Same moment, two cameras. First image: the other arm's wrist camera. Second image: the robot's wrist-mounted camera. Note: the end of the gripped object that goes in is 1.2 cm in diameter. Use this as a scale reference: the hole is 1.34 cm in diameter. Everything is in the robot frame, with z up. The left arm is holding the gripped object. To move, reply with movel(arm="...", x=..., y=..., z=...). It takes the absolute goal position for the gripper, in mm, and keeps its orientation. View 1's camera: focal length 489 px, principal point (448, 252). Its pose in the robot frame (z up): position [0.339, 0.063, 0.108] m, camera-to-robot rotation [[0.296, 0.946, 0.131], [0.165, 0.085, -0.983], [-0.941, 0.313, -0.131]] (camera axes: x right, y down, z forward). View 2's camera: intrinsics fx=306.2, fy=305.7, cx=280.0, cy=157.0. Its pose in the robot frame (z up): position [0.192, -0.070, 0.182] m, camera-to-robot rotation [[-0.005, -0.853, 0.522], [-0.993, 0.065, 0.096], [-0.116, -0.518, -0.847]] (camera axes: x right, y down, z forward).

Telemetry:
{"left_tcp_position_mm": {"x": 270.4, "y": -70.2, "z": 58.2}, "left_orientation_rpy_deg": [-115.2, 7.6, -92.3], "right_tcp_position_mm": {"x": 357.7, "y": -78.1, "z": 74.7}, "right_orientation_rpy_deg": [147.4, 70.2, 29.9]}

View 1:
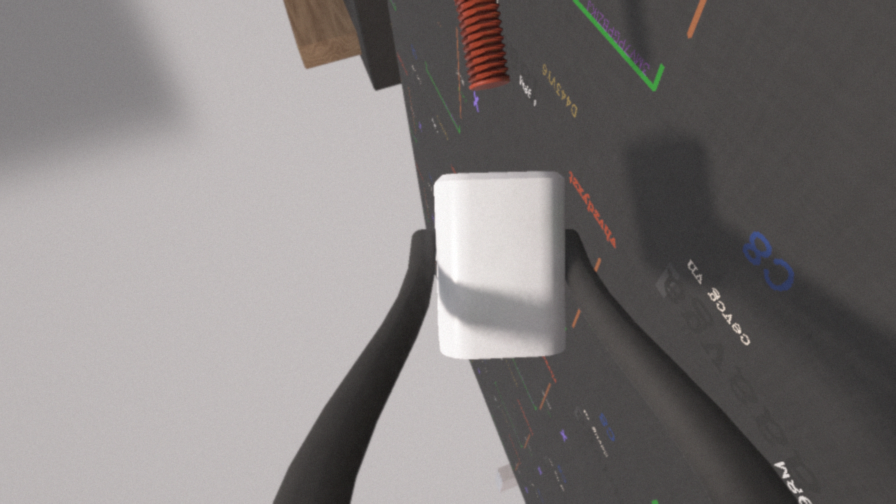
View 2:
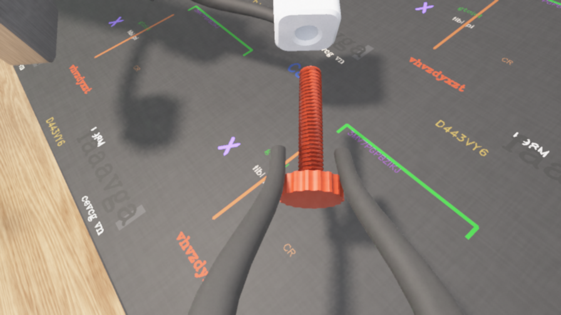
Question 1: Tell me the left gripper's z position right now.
58.2

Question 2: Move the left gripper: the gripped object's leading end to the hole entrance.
movel(arm="left", x=295.2, y=-69.8, z=62.7)
